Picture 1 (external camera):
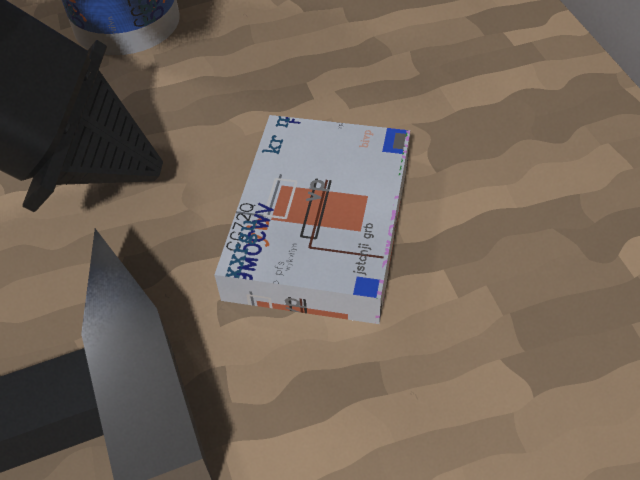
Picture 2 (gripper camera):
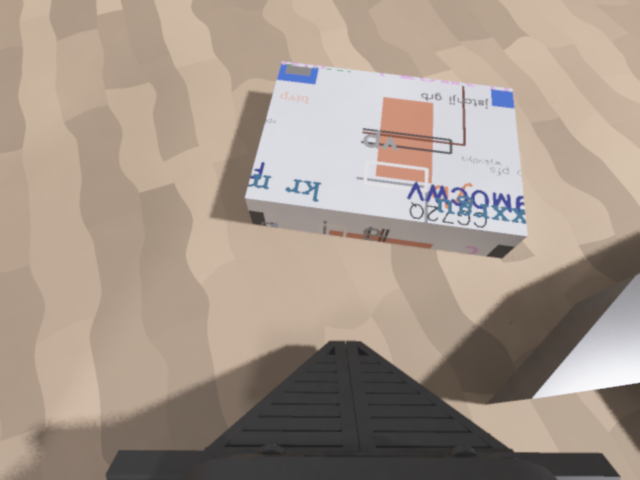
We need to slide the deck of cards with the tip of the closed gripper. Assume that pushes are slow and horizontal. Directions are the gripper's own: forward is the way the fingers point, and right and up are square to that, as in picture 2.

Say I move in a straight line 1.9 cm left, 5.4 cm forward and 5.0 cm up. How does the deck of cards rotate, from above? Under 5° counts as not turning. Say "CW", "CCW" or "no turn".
CW
